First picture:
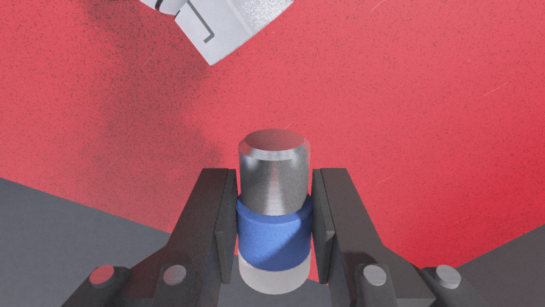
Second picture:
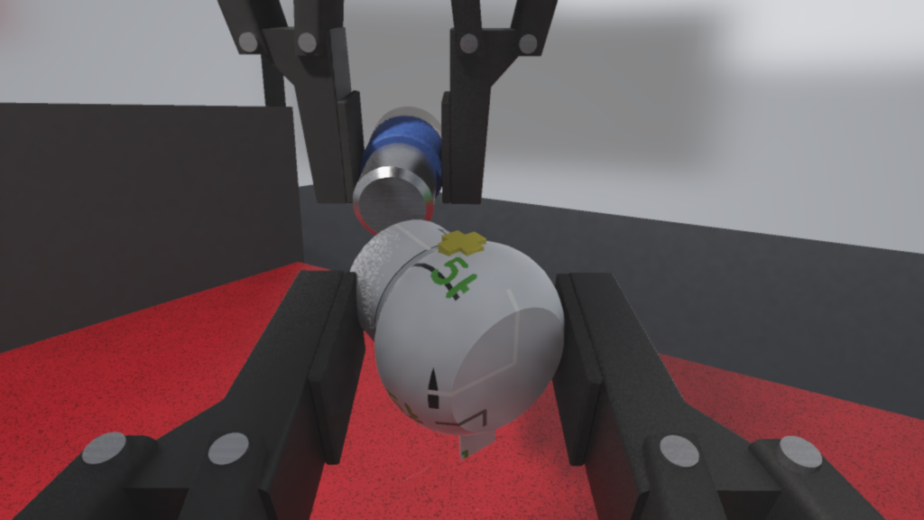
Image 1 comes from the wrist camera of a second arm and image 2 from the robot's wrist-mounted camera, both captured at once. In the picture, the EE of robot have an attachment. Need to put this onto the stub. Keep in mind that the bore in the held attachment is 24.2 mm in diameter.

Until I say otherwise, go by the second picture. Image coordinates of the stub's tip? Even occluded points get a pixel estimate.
(392, 208)
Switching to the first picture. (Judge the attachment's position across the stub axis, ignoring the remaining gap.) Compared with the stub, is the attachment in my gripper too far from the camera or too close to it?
It's too far from the camera.
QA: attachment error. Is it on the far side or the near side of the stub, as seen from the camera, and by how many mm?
Far side, 3.0 mm
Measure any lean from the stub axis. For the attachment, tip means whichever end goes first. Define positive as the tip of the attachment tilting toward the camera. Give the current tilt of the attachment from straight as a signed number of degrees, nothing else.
-2
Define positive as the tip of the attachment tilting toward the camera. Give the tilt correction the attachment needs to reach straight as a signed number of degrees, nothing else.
2
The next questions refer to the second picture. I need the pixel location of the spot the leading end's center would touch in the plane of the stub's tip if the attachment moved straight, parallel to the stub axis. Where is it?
(416, 217)
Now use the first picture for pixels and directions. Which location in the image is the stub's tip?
(274, 138)
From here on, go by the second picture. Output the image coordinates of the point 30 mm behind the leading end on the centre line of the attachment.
(485, 349)
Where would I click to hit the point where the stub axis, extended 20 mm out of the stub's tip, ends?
(382, 245)
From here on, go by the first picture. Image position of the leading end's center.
(250, 33)
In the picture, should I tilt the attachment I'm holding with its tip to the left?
Yes
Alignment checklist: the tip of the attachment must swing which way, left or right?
left
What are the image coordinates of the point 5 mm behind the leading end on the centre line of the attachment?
(239, 17)
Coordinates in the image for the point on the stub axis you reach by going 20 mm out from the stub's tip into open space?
(274, 71)
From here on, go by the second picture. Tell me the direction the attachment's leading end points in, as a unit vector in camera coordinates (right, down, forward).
[-0.57, -0.40, 0.72]
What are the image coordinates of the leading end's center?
(405, 278)
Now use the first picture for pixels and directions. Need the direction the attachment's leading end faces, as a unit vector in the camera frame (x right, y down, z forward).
[0.57, 0.72, 0.39]
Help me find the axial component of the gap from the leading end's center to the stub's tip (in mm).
29.8 mm
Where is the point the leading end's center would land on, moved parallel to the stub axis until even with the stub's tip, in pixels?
(254, 135)
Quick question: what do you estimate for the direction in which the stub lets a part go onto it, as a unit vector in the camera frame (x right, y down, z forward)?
[0.00, 0.91, 0.42]
